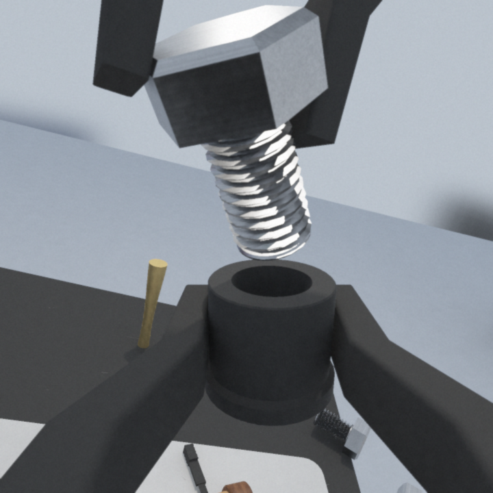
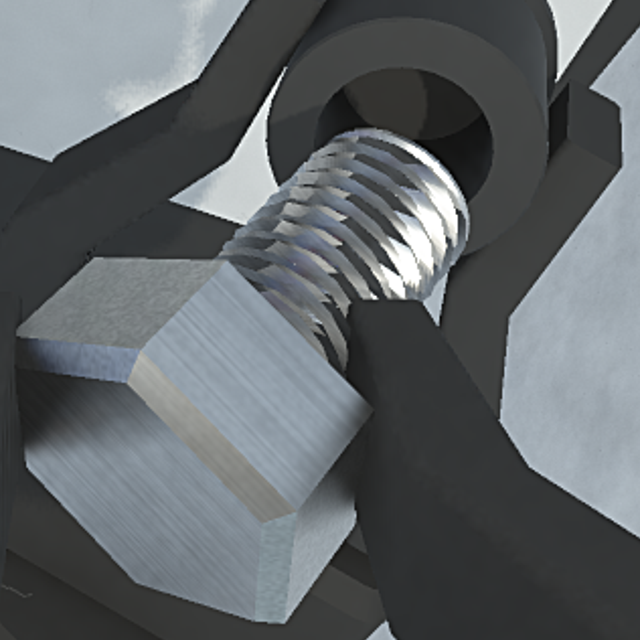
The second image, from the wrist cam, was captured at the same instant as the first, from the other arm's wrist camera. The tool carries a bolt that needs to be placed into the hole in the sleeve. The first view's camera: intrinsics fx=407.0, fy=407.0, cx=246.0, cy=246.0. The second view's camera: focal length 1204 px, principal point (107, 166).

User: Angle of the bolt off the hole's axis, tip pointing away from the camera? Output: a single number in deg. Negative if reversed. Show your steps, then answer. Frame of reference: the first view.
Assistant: If it were straight, the bolt would be seen about 74° from end-on
It's seen about 54° from end-on
Its rear end leans 74 - 54 = 20° closer to the camera, so its tip points farther from the camera
Answer: +20

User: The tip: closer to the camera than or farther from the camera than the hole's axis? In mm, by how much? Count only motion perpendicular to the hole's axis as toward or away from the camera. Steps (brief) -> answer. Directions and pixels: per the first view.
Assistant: The first view: tip at (273, 237), hole at (271, 279)
The second view: tip at (392, 197), hole at (401, 148)
Let g be the gap along the axis, d the offset away from the first view's camera, and s the offset to the right in the first view
s ≈ 0.2 mm
In the first view it looks 10.8 mm out along the axis: 0.92 g + 0.38 d = 10.8
In the second view it looks 5.7 mm out along the axis: 0.46 g - 0.81 d + 0.37 s = 5.7
Solving: g = 11.8 mm, d = -0.2 mm
Answer: closer, 0.2 mm

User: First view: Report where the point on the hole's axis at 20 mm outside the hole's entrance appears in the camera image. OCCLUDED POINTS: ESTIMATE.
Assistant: (274, 205)

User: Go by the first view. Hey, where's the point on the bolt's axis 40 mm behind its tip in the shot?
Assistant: (231, 77)

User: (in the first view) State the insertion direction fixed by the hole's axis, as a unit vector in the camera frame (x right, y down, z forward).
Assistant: [-0.01, 0.95, 0.31]

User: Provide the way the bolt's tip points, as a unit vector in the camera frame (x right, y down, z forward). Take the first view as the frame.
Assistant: [0.25, 0.77, 0.59]

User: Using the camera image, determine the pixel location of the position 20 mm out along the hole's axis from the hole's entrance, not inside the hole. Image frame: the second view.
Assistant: (384, 230)

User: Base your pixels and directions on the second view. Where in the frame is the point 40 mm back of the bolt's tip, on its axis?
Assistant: (187, 428)

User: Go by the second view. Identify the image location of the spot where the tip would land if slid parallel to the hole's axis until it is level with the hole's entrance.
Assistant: (401, 150)

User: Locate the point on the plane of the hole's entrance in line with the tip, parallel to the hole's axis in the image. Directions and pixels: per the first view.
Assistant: (272, 280)
